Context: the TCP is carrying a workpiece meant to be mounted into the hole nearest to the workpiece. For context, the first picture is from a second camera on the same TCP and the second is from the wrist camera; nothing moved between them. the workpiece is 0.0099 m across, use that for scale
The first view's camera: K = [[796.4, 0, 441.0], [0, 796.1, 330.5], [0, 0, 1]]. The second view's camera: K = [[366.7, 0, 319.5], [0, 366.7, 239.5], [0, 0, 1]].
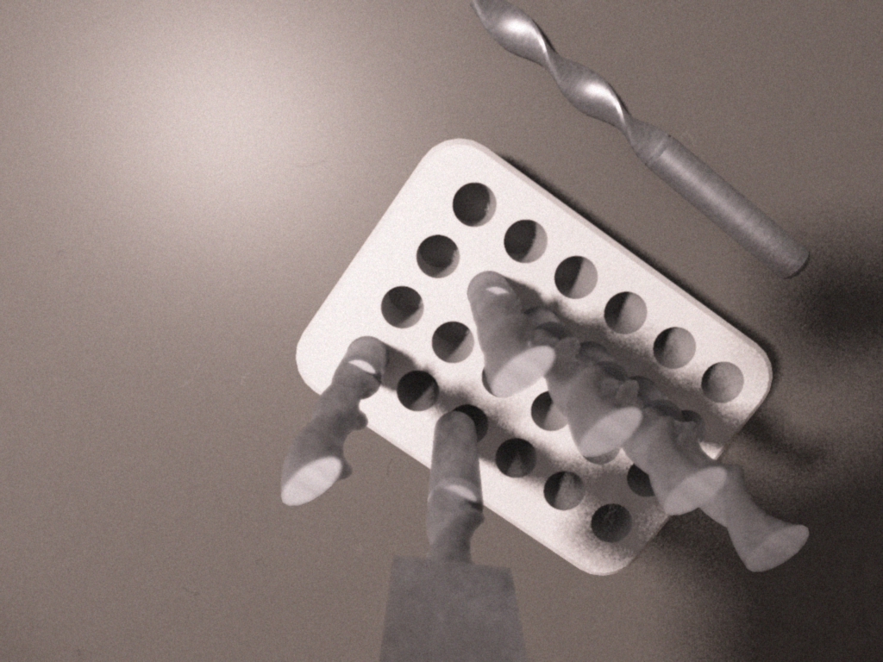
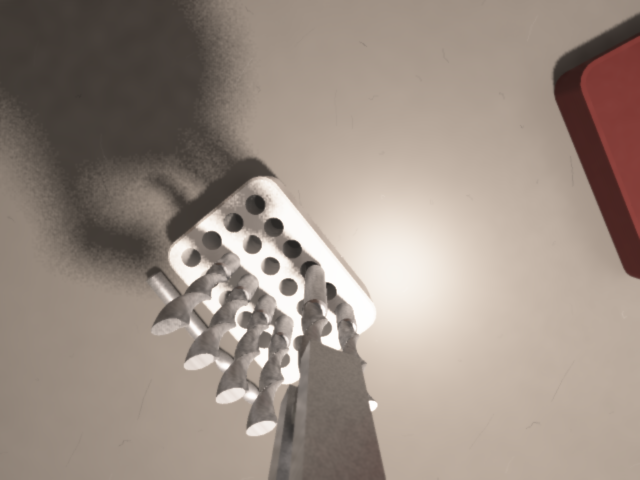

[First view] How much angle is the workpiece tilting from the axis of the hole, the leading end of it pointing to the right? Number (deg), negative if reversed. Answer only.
0.6

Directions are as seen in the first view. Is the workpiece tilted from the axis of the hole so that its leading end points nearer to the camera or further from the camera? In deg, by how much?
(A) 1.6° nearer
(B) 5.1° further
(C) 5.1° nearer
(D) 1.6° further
D

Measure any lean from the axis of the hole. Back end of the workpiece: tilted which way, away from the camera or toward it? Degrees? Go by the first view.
Toward the camera, 1.6°

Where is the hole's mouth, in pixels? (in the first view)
[467, 424]

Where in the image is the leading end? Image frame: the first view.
[455, 430]

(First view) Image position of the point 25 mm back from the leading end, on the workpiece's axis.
[455, 463]

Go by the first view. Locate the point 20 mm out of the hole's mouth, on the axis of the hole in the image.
[470, 451]

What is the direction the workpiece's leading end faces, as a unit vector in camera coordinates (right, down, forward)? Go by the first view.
[0.02, -0.15, 0.99]

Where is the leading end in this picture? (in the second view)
[315, 273]

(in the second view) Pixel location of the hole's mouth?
[309, 270]

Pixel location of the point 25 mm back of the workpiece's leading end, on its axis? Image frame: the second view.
[315, 290]

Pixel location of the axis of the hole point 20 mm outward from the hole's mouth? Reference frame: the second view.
[308, 281]

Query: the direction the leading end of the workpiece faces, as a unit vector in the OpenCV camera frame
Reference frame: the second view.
[-0.01, -0.21, 0.98]

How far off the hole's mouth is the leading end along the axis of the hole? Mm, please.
4.2 mm

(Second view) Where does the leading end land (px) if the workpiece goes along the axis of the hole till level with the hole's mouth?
[315, 271]

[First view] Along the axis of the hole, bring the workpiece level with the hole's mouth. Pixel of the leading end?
[454, 425]

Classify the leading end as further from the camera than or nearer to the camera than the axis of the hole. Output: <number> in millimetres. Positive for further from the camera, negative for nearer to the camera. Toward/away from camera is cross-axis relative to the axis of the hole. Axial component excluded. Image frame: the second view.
0.5
